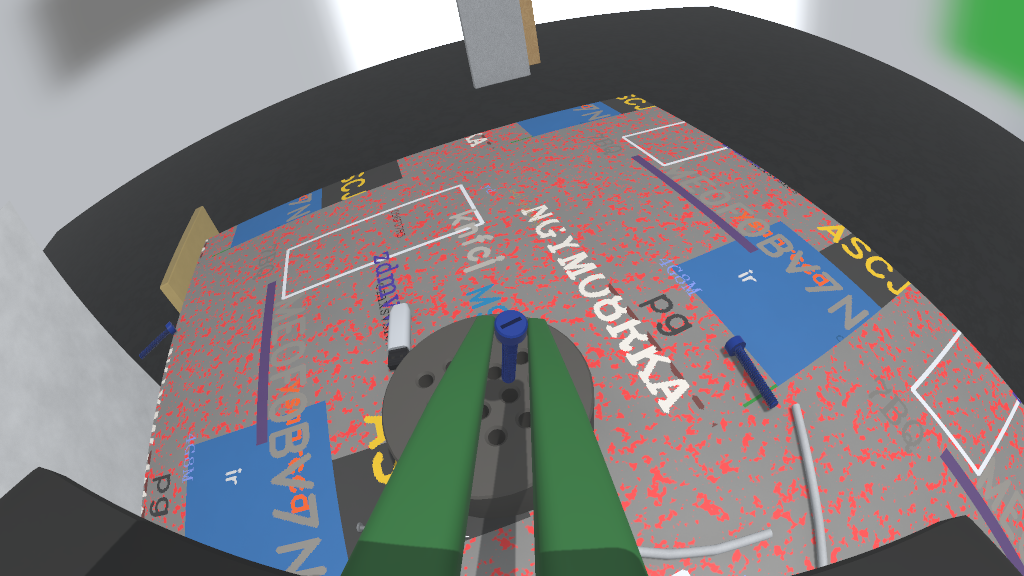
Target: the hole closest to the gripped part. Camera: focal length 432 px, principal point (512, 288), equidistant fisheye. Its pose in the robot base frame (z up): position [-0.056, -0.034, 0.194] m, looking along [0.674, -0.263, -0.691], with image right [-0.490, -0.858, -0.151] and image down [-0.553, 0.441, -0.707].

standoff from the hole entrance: 10.6 mm
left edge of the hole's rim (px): (501, 396)
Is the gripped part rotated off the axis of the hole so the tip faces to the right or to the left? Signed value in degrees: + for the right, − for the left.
-8
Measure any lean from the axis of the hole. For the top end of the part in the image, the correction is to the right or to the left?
left
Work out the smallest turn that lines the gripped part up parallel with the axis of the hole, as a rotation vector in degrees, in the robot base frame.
[-4, 13, 0]
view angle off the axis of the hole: 33 degrees
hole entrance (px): (509, 394)
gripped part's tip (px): (508, 377)
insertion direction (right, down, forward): [0.15, 0.71, 0.69]
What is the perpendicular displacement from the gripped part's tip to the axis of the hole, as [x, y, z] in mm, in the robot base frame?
[-1.0, 1.9, 0.0]
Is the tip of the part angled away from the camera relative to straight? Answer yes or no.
yes
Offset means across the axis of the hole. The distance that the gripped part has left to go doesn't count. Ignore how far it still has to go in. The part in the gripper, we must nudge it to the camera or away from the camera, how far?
To the camera, 1.4 mm.
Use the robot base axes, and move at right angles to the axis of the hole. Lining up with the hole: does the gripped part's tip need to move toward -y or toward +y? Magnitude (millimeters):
1.9 mm +y
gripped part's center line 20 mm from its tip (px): (509, 356)
